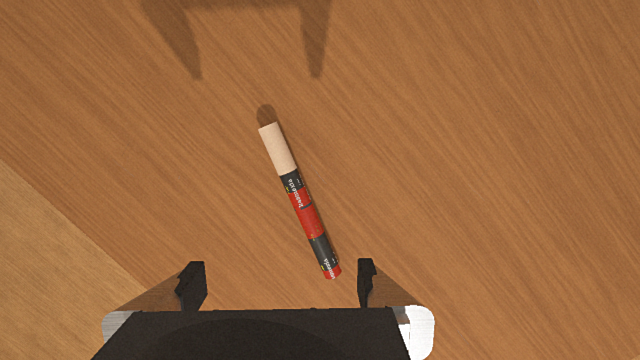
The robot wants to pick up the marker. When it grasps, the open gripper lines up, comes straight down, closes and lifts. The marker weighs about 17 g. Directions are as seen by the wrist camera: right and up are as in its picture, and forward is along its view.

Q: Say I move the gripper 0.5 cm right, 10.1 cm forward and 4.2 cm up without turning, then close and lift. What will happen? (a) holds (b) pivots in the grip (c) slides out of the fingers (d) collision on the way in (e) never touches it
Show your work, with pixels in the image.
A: Open fingertips: [255, 189] and [348, 188]
Their height above the table: 0.6 cm
Way in: clear.
The fingers overlap it by 1.0 cm from their tips.
Width at the pads: 2.2 cm
Once gripped, the pads press on it head-on.
Weight: about 17 g
Center of mass: [302, 203], 1.3 cm horizontally from the middle of where it's gripped
The pads can hold that.
Answer: a
